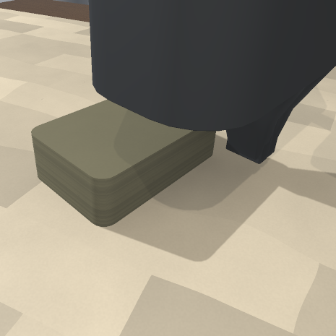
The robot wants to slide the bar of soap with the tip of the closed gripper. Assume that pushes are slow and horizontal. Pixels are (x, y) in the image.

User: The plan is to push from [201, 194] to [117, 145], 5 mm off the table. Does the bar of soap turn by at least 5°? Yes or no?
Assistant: No
